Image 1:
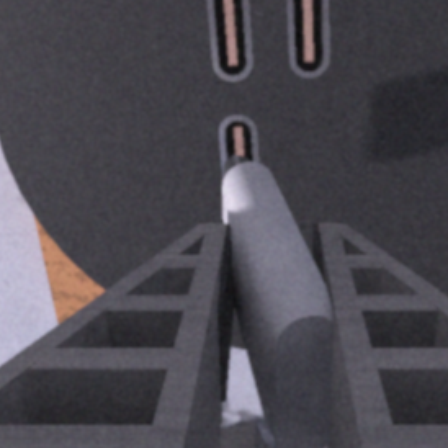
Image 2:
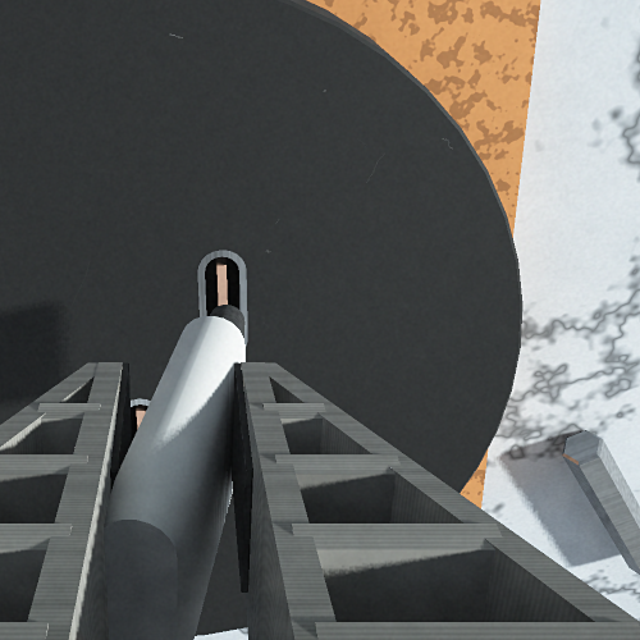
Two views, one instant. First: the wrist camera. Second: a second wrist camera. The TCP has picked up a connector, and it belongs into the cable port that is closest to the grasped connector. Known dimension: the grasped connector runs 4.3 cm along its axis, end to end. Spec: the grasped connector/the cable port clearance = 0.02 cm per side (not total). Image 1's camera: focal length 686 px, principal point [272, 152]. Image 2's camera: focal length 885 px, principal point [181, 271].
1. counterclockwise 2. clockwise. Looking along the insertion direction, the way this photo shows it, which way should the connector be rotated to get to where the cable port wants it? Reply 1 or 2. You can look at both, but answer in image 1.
1
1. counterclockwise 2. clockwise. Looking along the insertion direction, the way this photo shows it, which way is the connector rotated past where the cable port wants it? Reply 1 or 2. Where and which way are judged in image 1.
2
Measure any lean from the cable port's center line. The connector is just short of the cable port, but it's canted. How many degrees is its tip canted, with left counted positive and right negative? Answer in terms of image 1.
+12°
